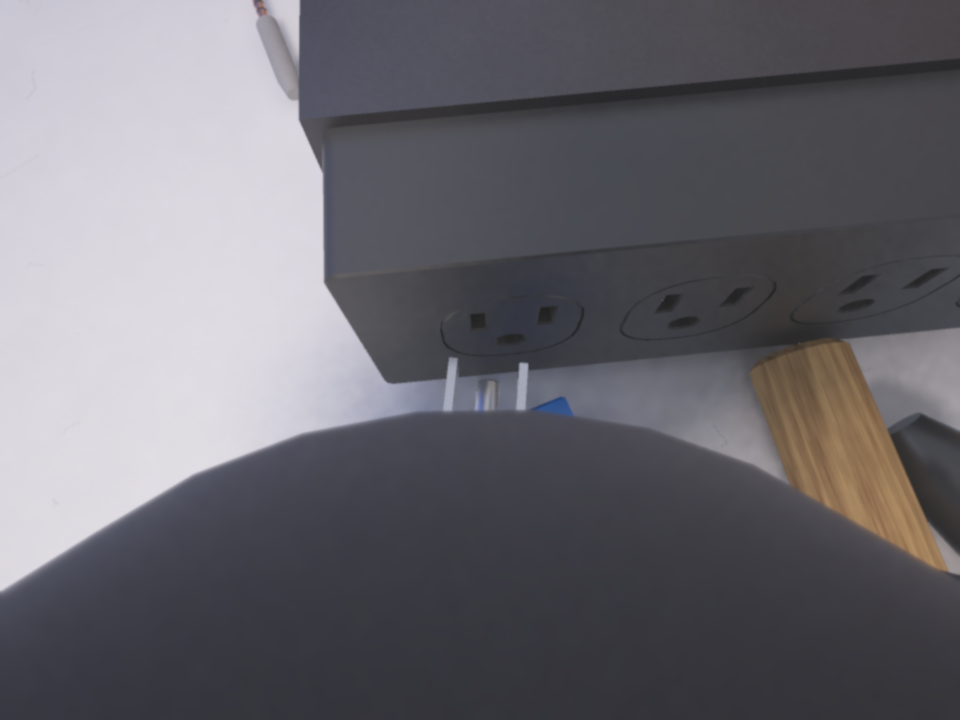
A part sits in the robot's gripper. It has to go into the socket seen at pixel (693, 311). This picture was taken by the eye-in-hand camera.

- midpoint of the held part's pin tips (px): (488, 372)
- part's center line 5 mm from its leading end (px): (486, 397)
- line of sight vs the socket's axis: 70 degrees
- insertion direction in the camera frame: [-0.10, -0.94, 0.32]
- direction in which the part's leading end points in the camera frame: [0.09, -0.94, 0.33]
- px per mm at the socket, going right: 5.4
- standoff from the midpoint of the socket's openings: 8.0 mm
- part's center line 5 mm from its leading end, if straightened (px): (491, 397)
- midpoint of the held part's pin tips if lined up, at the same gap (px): (702, 349)
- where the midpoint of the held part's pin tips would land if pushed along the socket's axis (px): (484, 334)

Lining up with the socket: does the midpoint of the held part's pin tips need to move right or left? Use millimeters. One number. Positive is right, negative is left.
40.5

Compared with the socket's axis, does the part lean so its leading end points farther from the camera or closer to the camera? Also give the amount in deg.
farther, 3 degrees

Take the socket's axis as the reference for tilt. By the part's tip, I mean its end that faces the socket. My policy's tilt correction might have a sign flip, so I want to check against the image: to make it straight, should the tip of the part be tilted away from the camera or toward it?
The tip should be tilted toward the camera.

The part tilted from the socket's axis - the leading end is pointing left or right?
right
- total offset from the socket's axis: 41.3 mm
